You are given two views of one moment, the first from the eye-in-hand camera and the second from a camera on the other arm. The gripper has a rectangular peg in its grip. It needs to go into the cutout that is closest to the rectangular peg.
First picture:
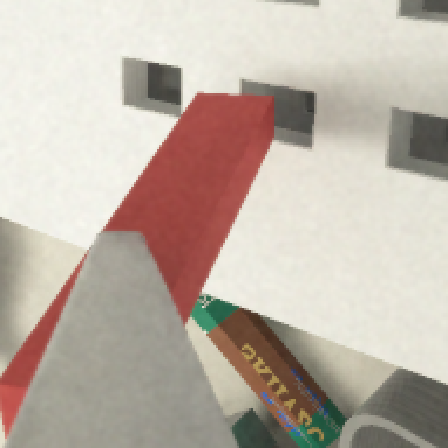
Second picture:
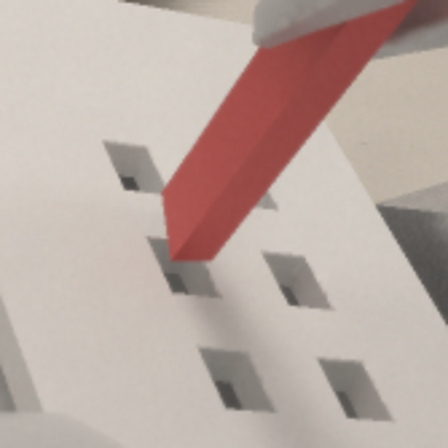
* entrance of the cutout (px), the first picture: [276, 113]
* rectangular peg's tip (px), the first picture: [235, 115]
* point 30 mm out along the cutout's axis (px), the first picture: [147, 154]
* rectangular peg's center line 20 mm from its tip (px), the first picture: [204, 168]
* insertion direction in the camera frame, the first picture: [0.69, -0.26, 0.67]
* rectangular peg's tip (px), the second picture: [186, 227]
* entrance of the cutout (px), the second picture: [184, 267]
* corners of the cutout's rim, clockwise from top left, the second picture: [147, 237], [194, 243], [220, 297], [173, 291]
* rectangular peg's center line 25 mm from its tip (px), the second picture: [242, 150]
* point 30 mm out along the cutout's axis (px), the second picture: [257, 112]
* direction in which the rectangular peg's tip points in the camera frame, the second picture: [-0.26, 0.24, 0.93]
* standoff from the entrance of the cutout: 4.7 mm
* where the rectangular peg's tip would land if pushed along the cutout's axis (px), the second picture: [175, 250]
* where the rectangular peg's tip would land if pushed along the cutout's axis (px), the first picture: [253, 109]
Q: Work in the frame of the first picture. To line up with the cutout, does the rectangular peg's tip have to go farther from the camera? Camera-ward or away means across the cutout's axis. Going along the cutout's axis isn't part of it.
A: no
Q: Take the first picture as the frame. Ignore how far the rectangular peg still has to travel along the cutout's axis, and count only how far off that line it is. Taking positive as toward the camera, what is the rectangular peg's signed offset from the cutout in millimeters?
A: -4.1 mm
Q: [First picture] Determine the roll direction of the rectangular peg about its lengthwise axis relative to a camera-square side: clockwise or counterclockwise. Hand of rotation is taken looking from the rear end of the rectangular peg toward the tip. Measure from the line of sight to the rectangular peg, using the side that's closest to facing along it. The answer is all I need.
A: counterclockwise
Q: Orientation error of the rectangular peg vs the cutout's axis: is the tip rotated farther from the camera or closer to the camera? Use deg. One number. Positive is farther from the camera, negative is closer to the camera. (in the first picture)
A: 21
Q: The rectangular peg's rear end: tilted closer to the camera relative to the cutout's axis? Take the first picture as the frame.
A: yes
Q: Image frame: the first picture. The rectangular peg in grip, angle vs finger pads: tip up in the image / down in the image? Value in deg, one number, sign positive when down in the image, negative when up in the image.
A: -8
